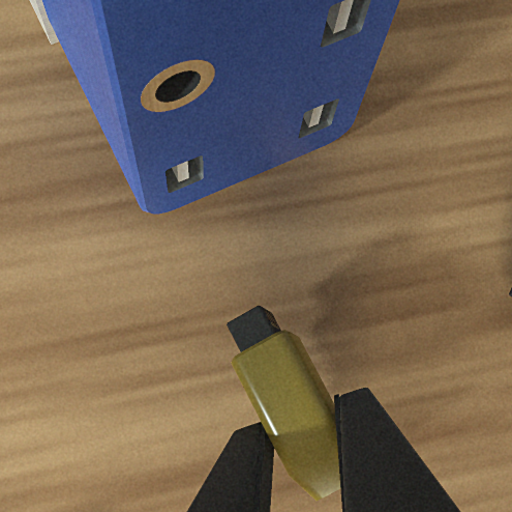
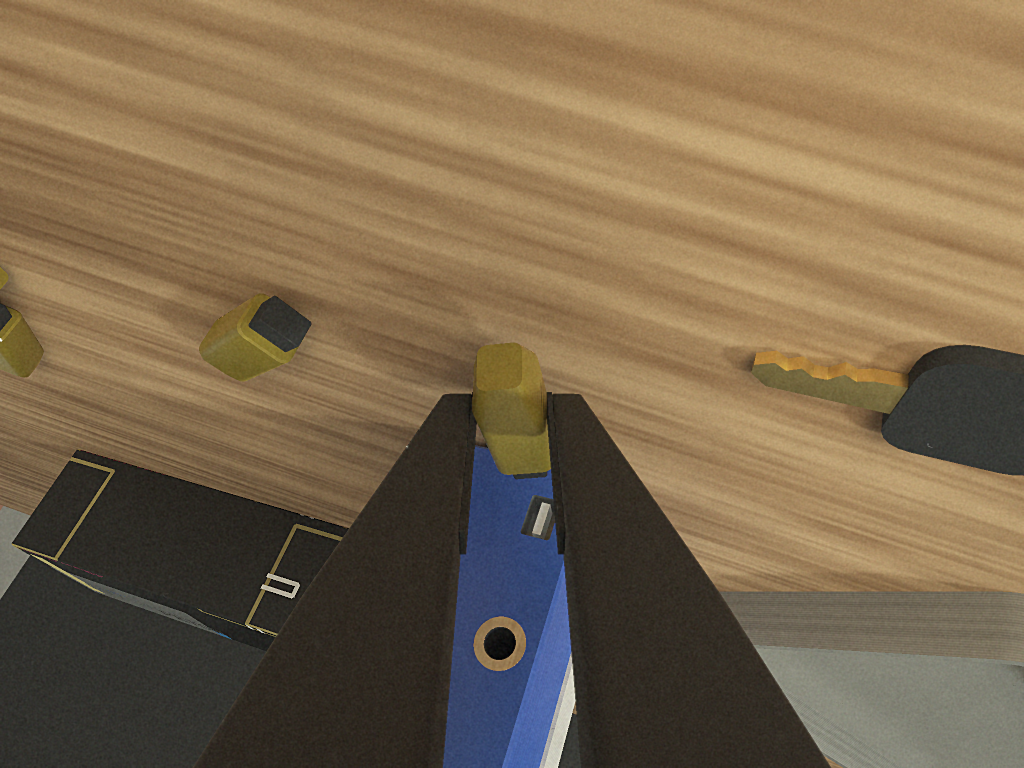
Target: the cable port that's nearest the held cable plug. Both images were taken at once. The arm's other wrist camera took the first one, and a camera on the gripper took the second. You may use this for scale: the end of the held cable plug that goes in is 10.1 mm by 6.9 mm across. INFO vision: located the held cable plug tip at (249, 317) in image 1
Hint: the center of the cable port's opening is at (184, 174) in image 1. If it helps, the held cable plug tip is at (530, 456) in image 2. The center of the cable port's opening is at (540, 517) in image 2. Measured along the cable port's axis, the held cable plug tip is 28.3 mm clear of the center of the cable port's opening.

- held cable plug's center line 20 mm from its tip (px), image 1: (300, 416)
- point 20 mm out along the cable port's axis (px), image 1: (233, 272)
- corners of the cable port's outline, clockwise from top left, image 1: (164, 170), (202, 154), (203, 178), (168, 193)
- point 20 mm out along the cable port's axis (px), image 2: (530, 479)
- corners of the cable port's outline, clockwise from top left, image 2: (532, 494), (561, 501), (549, 541), (519, 533)
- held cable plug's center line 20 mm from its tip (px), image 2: (513, 408)
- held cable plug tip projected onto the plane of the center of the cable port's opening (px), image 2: (545, 513)
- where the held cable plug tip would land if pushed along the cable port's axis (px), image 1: (181, 179)
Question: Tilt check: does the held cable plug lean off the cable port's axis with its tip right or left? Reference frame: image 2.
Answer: right
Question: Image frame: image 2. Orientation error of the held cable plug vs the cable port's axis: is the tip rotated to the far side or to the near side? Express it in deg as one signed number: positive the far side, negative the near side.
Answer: +2
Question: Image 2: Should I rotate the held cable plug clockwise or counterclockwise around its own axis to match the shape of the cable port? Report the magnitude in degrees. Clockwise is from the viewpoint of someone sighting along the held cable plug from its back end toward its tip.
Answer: 18 degrees clockwise
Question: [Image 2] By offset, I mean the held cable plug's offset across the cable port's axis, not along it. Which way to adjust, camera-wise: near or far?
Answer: Near.
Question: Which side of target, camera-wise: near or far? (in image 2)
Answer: Far.
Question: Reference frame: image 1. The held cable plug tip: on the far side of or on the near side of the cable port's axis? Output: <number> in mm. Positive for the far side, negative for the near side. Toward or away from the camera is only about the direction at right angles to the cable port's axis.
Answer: +1.1
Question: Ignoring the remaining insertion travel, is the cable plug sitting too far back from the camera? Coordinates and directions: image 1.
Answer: Yes.
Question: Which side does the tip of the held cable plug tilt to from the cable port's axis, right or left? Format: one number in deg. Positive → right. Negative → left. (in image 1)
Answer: -1
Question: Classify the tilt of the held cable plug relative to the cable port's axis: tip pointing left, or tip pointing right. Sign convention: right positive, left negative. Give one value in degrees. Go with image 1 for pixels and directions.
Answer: -1
